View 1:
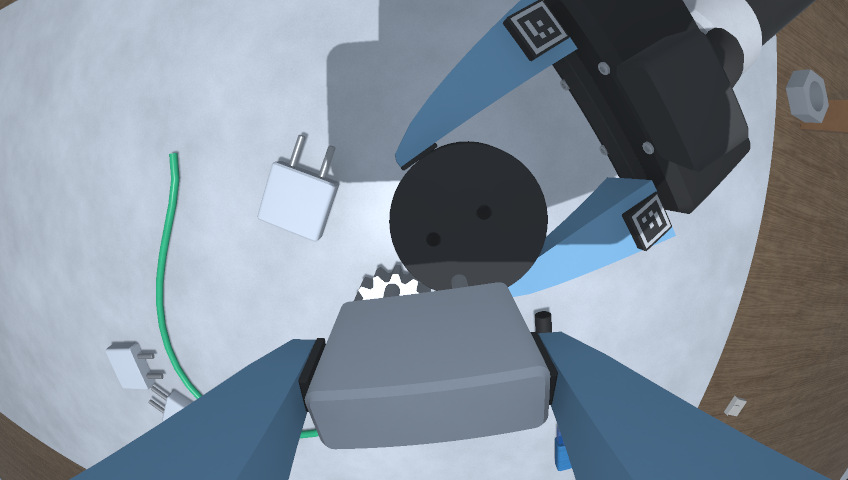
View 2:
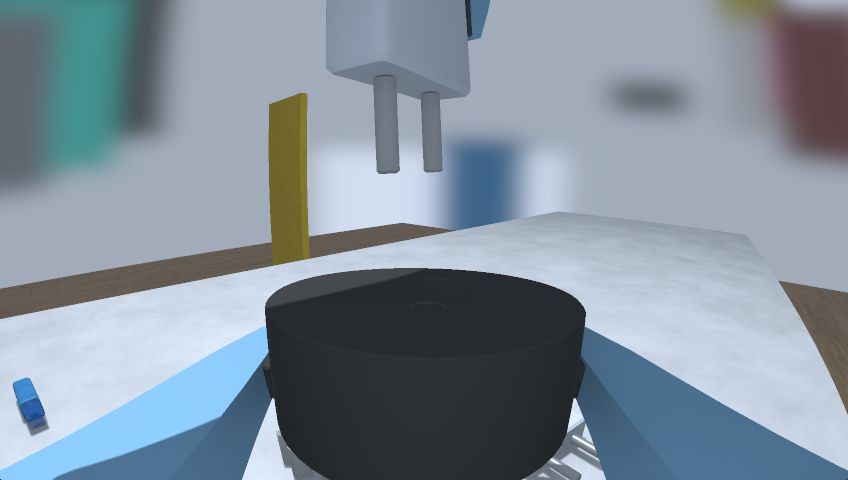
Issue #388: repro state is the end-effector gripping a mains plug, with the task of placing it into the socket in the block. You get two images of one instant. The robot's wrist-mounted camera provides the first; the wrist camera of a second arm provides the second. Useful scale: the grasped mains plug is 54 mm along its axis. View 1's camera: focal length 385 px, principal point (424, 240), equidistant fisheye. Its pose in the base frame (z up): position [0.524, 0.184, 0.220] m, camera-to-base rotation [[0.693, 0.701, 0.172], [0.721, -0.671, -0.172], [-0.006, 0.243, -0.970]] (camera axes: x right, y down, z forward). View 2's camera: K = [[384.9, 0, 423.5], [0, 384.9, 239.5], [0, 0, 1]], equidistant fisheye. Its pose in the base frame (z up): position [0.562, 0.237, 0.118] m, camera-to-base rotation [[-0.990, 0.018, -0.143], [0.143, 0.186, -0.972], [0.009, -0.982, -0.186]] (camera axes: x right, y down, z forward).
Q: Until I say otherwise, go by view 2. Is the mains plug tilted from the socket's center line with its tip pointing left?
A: no
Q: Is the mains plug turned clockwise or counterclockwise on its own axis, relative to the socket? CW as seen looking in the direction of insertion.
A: clockwise
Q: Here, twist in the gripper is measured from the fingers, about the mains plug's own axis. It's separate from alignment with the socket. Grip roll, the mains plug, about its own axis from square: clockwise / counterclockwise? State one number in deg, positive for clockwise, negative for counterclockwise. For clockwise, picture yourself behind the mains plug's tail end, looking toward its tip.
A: -6
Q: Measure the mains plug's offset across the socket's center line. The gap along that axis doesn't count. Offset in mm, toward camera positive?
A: -14 mm
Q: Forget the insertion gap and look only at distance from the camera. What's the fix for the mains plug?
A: Move it toward the camera.
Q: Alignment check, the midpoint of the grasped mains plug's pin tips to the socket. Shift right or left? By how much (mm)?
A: 4 mm right
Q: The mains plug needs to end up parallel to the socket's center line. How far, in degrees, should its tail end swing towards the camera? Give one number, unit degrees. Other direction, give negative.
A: -4
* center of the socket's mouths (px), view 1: (458, 226)
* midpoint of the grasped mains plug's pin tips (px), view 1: (425, 285)
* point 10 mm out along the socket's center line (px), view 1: (458, 234)
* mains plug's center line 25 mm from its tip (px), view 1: (426, 329)
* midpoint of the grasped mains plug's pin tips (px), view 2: (413, 172)
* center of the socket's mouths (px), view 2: (433, 291)
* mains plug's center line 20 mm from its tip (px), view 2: (409, 79)
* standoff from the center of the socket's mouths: 22 mm
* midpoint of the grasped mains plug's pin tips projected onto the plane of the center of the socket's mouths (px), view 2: (411, 274)
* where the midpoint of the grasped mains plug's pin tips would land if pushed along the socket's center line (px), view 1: (430, 260)
